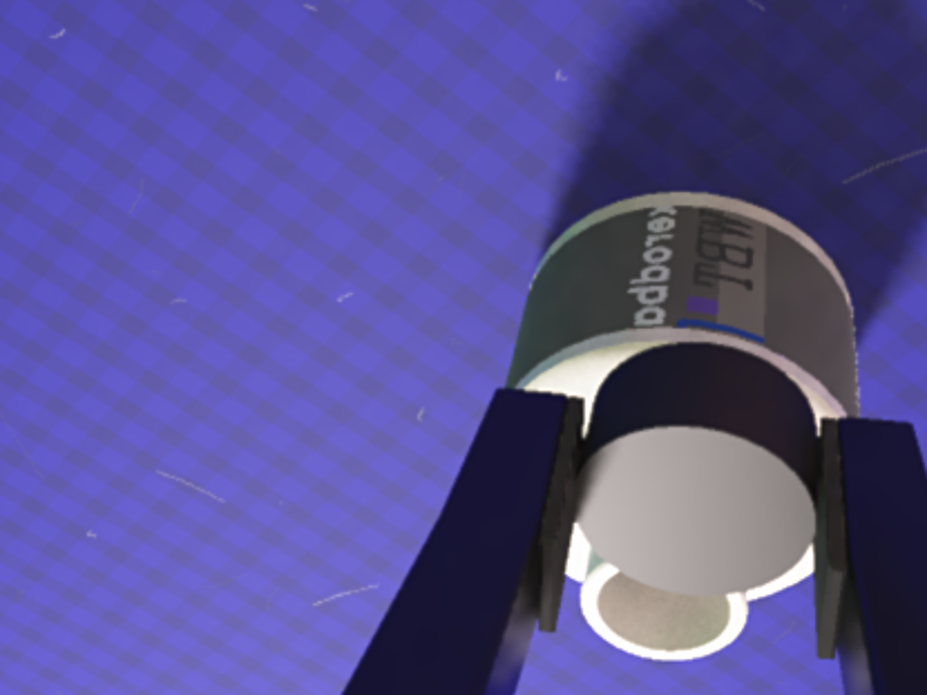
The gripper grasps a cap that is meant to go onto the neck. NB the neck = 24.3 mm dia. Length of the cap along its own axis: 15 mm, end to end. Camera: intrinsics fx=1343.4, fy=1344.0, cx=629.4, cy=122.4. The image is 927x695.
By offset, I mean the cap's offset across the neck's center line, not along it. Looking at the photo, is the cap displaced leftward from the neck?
No
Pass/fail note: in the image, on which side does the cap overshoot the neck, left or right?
Right
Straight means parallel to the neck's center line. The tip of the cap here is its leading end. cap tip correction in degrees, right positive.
-2
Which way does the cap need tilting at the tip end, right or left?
Left
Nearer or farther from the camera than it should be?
nearer
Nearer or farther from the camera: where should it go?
farther
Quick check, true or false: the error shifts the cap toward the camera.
True
